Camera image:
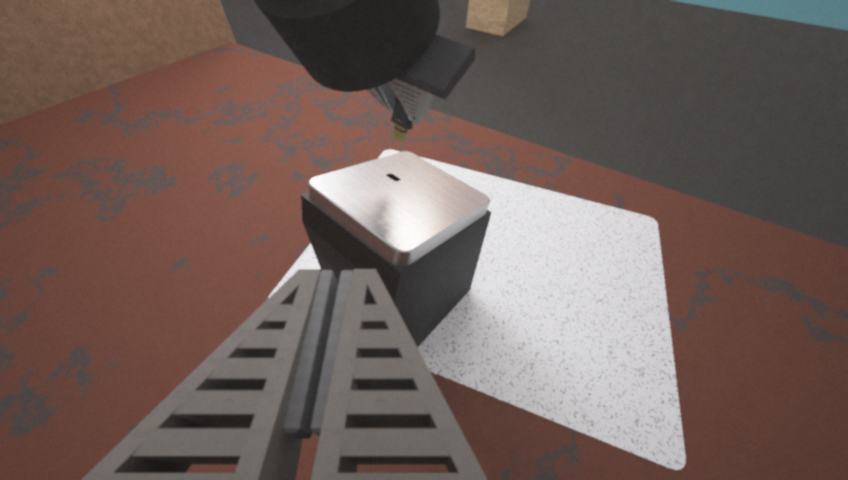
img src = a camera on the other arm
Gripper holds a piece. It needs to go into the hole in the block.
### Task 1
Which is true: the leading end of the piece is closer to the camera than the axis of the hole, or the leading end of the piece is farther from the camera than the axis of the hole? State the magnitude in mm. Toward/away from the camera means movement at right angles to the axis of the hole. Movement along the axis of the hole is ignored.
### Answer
0.1 mm closer
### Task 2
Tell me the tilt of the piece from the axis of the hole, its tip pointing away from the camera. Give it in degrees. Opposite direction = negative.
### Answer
0
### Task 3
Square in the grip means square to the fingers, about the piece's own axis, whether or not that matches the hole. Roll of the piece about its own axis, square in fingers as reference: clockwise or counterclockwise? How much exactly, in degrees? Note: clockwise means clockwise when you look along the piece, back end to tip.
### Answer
Unclear from this view: probably between 19° clockwise and 14° counterclockwise. A closer look or another angle would help.
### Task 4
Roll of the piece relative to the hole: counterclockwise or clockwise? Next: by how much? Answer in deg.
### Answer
Can't tell exactly from this view: probably between 25° clockwise and 8° counterclockwise. I'd look again from closer, or from another side.
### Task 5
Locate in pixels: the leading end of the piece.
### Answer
[399, 139]
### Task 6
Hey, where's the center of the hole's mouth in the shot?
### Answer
[393, 177]
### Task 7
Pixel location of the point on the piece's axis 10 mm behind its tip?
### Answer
[401, 122]
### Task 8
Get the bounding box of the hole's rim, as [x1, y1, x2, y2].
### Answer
[385, 172, 401, 181]
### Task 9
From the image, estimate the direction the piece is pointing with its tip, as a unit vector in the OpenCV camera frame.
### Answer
[-0.17, 0.76, 0.62]
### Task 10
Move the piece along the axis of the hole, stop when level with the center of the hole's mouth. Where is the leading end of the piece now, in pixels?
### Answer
[393, 177]
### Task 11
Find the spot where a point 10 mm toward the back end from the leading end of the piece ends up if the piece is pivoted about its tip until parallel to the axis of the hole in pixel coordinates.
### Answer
[402, 123]
